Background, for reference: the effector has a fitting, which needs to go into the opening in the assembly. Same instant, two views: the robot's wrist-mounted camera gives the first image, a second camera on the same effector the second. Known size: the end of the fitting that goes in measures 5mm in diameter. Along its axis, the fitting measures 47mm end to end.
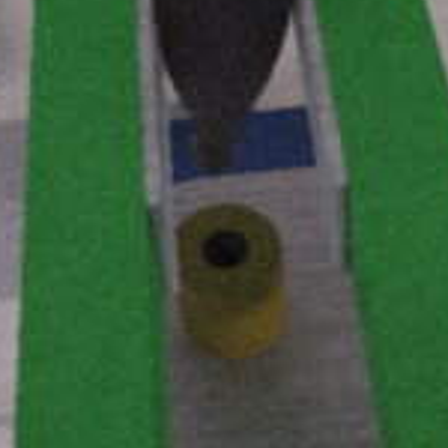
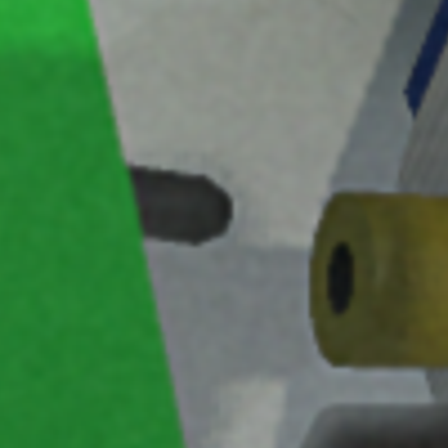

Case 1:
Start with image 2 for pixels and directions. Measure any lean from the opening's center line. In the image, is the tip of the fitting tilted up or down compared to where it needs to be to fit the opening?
down

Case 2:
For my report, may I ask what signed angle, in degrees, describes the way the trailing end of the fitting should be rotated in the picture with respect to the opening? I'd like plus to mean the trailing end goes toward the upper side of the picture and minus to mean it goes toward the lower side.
-5°

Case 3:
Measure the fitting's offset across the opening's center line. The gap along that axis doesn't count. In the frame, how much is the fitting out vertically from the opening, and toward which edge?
4.2 mm, toward the top edge

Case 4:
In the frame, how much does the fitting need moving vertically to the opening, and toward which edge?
4.2 mm, toward the bottom edge

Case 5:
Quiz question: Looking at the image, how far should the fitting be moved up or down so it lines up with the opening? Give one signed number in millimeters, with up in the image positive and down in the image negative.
-4.2 mm

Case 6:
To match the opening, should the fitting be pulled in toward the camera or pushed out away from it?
Pulled in
